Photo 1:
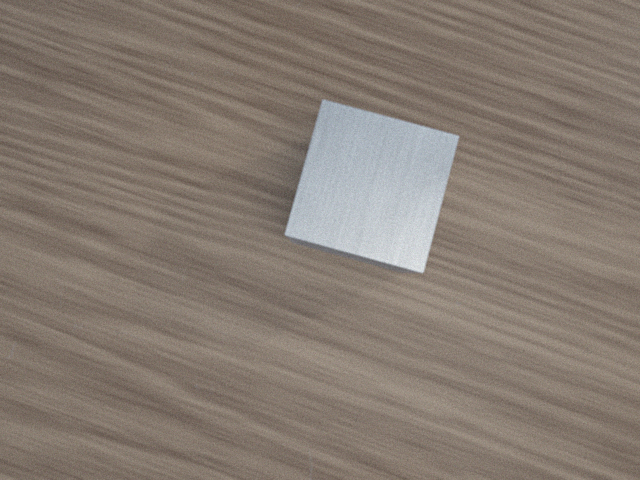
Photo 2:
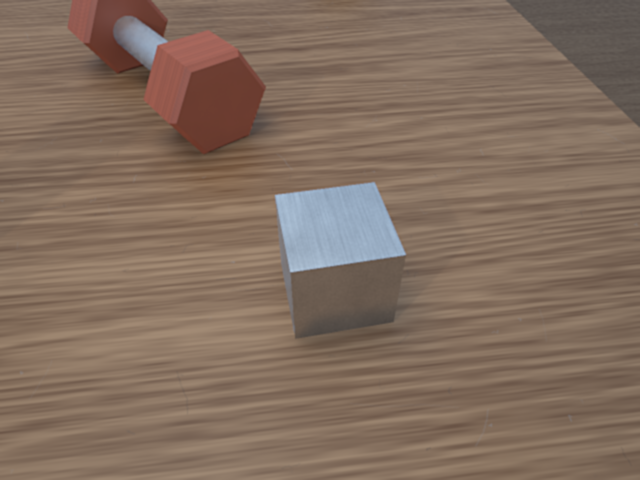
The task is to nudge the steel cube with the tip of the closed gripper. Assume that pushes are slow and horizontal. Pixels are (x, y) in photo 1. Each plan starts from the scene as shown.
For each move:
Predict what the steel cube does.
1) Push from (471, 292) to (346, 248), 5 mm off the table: It slides, and turns clockwise by about 45° (seen from above).
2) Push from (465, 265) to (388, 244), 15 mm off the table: It slides, and turns clockwise by about 30° (seen from above).
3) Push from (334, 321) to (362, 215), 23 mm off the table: It slides along with almost no turn.
